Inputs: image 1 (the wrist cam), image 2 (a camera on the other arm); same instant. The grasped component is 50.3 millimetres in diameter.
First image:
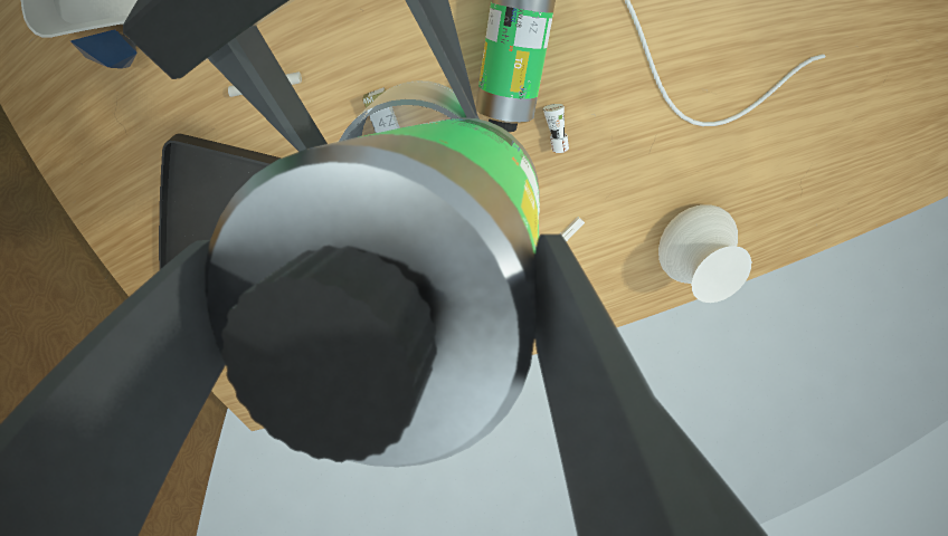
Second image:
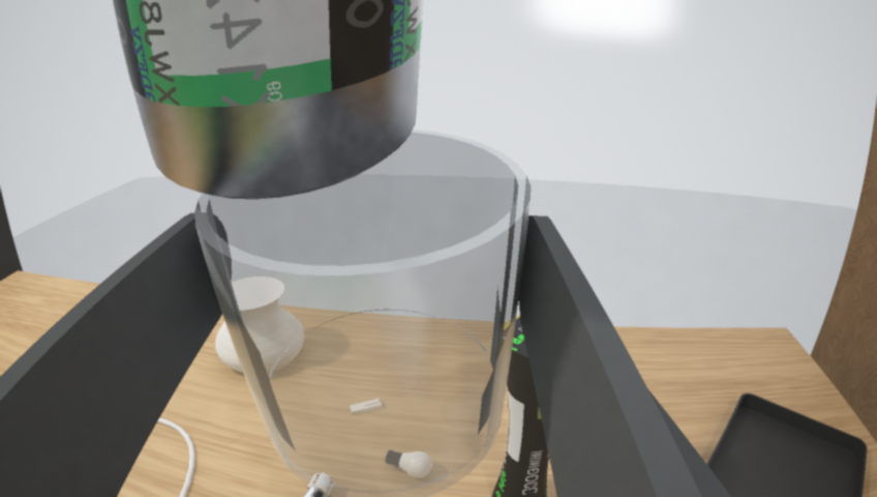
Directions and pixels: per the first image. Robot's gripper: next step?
Swing the grasped component's tail end 10° right and 8° to the far side, pivoting on its leading end. Shift the grasped component 20.3 mm left. Then push it straight in.
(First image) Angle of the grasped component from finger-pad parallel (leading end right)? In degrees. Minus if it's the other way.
9
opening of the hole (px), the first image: (408, 176)
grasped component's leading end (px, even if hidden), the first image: (465, 191)
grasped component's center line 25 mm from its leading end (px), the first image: (452, 205)
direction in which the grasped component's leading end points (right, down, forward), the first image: [0.13, -0.32, 0.94]
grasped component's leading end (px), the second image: (282, 123)
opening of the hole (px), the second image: (360, 178)
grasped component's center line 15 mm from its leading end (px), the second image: (274, 48)
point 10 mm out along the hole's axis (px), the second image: (356, 120)
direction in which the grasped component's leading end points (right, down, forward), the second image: [-0.07, 0.72, 0.69]
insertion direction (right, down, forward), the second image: [0.00, 0.85, 0.53]
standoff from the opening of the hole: 6.6 mm
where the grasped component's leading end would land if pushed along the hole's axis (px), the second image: (287, 155)
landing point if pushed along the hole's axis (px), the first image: (465, 184)
